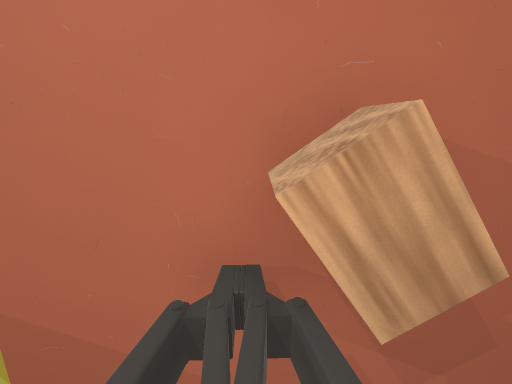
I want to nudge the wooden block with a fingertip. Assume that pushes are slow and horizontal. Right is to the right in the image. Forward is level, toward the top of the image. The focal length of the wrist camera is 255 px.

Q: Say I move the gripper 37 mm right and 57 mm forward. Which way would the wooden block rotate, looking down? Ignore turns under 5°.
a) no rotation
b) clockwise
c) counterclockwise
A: b
